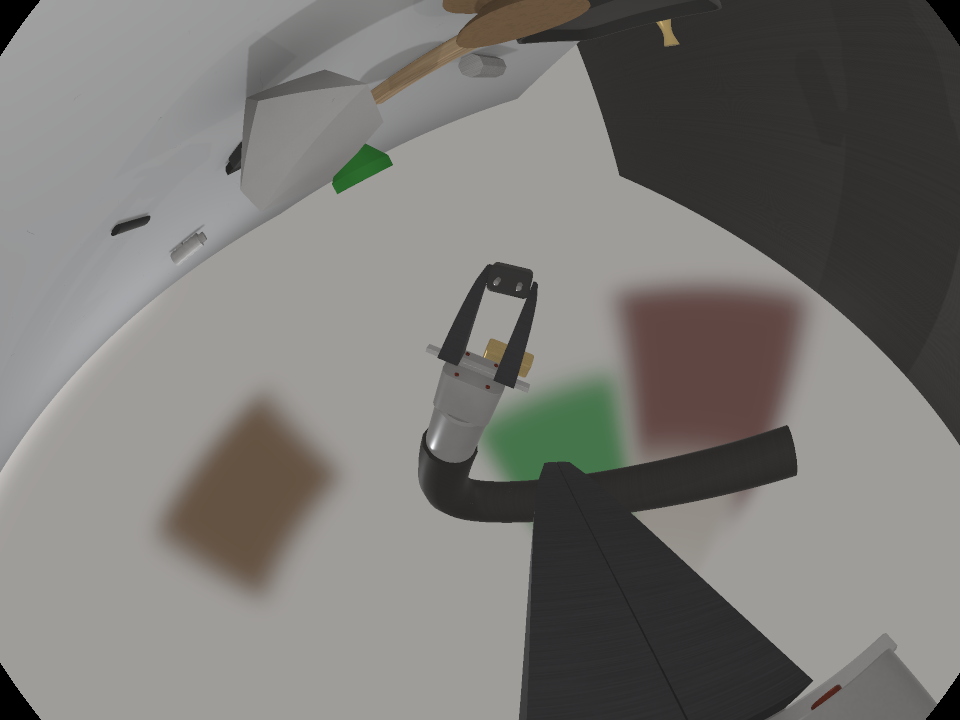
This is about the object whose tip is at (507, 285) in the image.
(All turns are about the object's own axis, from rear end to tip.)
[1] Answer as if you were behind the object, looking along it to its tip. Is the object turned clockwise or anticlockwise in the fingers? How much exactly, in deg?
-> Clockwise, 8.0 degrees
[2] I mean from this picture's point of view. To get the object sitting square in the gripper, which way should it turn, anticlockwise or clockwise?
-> Clockwise
